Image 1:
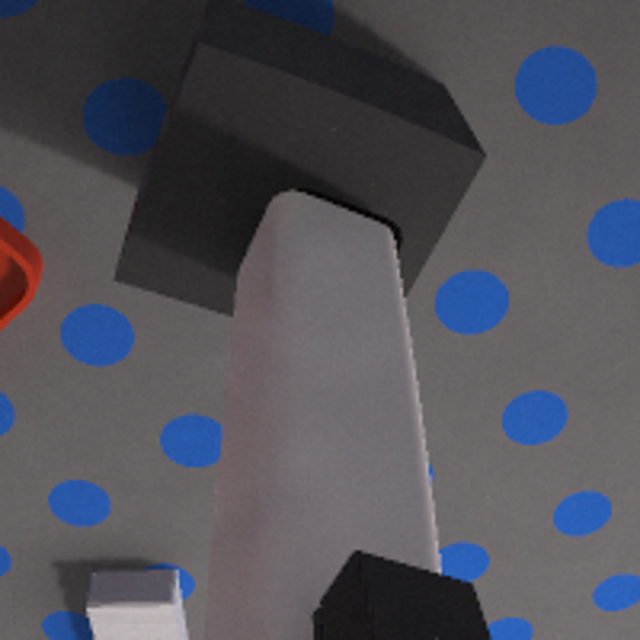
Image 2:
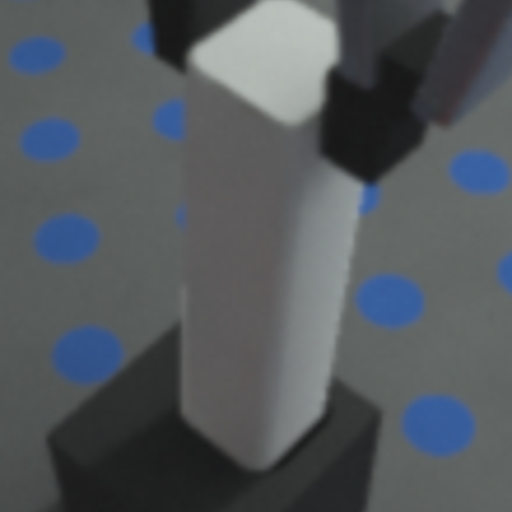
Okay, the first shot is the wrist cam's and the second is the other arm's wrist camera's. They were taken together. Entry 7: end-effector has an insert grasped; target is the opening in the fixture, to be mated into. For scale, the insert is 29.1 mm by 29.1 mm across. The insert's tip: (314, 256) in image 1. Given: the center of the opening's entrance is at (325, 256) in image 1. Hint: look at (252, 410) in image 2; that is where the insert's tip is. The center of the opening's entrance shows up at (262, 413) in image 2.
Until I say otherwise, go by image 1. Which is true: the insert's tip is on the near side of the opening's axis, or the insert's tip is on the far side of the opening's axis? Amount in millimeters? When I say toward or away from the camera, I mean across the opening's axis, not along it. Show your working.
Image 1: tip at (314, 256), opening at (325, 256)
Image 2: tip at (252, 410), opening at (262, 413)
Let g be the gap along the axis, d the offset away from image 1's camera, and s the offset to the right in image 1
s ≈ -2.3 mm
In image 1 it looks -0.3 mm out along the axis: 0.46 g + 0.89 d + 0.01 s = -0.3
In image 2 it looks 0.6 mm out along the axis: 0.55 g - 0.16 d + 0.82 s = 0.6
Solving: g = 3.9 mm, d = -2.3 mm
Answer: near side, 2.3 mm
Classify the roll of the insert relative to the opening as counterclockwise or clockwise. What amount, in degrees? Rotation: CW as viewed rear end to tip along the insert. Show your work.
Across its tip, its midline runs from (259, 236) to (369, 277)
Matched to the opening, that would run from (259, 236) to (369, 277)
So it's rolled about 0°
Answer: 0 degrees
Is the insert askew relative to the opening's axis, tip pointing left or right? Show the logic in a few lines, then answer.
Tip at (314, 256)
50 mm back along its center line: (318, 394)
If it were straight, that would be at (327, 382)
The difference has a component of 10.6 px left
At about 5.51 px/mm, that's 10.6 / 5.51 = 1.9 mm
Its rear end leans asin(1.9 / 50) = 2° that way, so its tip points right
Answer: right
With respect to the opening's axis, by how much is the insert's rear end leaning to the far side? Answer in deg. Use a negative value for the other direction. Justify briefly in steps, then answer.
Tip at (314, 256)
50 mm back along its center line: (318, 394)
If it were straight, that would be at (327, 382)
The difference has a component of 10.8 px to the far side
At about 4.45 px/mm, that's 10.8 / 4.45 = 2.4 mm
Its rear end leans asin(2.4 / 50) = 3° that way, so its tip points to the near side
Answer: 3
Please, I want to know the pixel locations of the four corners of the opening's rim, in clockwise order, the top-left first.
(289, 181), (410, 227), (356, 327), (242, 287)
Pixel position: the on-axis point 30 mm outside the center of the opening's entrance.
(333, 323)
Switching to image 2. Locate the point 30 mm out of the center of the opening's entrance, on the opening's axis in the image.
(264, 345)
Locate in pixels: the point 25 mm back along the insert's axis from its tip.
(257, 358)
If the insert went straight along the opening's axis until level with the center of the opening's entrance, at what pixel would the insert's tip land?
(252, 418)
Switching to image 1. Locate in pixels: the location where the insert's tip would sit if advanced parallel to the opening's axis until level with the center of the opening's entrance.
(314, 249)
